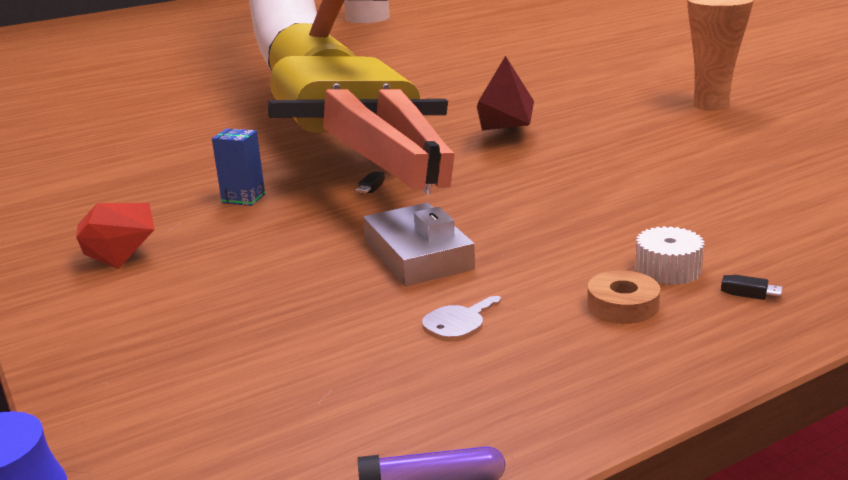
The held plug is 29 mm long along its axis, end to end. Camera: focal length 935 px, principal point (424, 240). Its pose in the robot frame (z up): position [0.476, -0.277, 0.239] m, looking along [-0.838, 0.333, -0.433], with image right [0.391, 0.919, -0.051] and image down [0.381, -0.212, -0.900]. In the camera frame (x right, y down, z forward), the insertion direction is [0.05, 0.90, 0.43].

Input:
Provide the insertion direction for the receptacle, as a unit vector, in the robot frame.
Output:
[0.00, 0.00, -1.00]
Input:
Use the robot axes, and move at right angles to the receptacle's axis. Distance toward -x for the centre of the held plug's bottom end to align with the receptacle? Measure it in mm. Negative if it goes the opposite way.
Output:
-8.3
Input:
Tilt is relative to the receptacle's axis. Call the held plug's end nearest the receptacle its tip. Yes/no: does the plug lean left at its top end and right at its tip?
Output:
no
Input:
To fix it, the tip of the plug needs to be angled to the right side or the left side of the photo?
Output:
It needs to be angled to the right side.
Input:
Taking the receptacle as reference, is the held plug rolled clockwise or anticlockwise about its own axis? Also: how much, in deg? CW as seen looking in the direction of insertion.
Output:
Unclear from this view: somewhere between 16.0° clockwise and 15.0° anticlockwise. I'd look again from closer, or from another side.
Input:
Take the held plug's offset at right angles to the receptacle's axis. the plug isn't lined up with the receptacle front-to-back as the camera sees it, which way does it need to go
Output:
forward, toward the camera
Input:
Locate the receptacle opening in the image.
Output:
(433, 216)
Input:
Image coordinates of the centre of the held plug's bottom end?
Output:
(426, 192)
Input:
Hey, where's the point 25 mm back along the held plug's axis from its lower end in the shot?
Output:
(431, 149)
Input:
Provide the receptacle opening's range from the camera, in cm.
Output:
51.7 cm
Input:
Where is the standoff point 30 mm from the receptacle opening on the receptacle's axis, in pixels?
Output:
(431, 165)
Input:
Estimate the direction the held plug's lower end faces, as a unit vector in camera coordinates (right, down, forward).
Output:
[-0.11, 0.91, 0.40]
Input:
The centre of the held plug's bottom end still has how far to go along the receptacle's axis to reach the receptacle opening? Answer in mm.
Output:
11.1 mm
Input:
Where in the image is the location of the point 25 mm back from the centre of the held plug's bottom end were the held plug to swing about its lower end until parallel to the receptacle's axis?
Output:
(424, 150)
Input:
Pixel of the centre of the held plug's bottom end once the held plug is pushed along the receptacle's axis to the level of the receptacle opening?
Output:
(427, 210)
